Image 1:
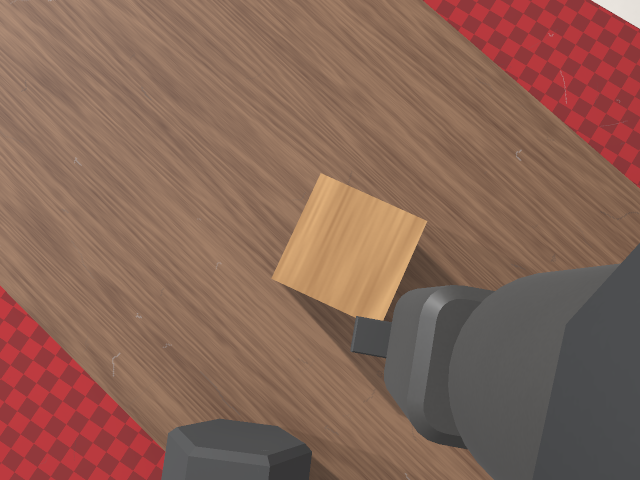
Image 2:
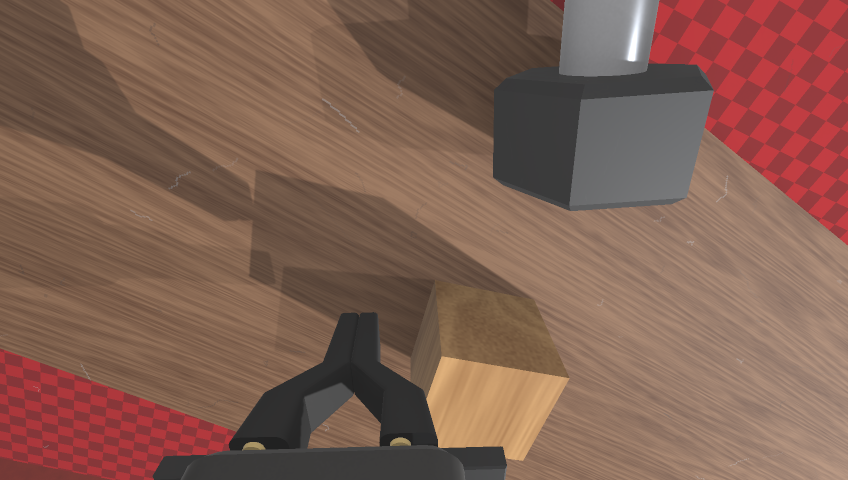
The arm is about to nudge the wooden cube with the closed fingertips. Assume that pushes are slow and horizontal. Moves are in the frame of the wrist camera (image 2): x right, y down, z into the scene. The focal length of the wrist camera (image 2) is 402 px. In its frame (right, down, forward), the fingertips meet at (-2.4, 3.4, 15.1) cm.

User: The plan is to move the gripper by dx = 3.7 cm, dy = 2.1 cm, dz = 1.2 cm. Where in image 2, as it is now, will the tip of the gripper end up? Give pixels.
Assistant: (456, 375)

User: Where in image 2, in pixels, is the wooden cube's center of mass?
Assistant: (477, 366)

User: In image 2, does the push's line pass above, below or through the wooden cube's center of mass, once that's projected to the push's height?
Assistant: Through it

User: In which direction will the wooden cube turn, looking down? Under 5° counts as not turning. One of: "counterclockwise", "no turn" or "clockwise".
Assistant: no turn

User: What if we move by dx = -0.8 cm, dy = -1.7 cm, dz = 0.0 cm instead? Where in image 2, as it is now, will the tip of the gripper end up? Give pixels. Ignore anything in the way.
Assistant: (340, 285)
